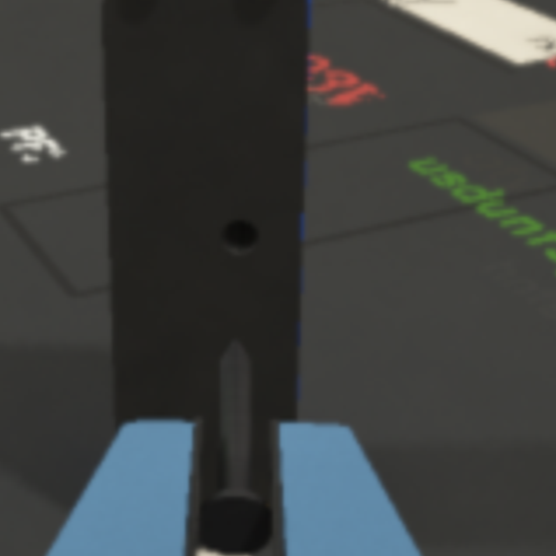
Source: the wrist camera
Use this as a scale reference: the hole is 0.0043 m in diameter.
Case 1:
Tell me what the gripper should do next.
It's lined up and straight, so push it straight in.
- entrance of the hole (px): [239, 237]
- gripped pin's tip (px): [235, 340]
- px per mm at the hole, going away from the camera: 7.0
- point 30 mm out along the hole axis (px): [238, 360]
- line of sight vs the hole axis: 26 deg
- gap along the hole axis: 25.3 mm
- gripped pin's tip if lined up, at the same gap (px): [239, 337]
